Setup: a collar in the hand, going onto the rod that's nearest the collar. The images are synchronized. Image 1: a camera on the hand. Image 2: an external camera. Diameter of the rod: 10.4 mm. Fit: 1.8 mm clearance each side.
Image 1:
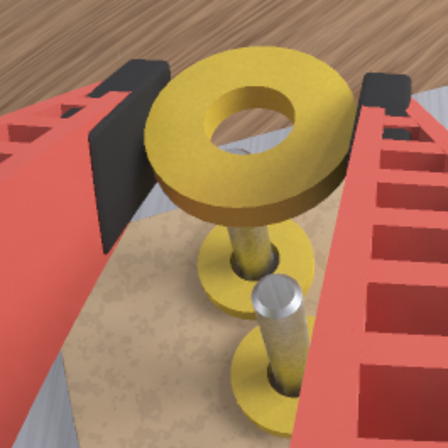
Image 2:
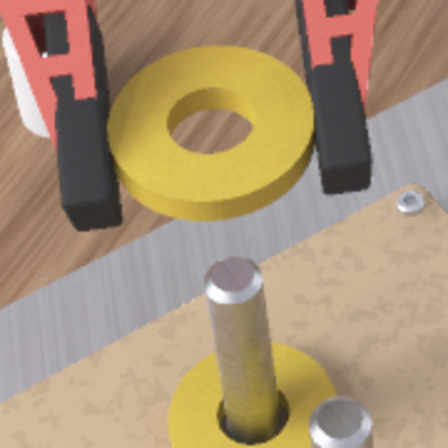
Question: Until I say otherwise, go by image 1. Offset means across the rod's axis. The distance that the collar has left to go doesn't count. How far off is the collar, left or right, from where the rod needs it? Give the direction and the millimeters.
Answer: 1.2 mm right

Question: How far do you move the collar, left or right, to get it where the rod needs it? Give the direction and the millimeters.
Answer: 1.2 mm left

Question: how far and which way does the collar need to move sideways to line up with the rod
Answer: 1.2 mm left

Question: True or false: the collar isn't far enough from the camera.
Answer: False

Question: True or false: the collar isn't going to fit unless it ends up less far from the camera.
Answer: True

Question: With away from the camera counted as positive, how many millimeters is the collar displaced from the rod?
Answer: 4.5 mm
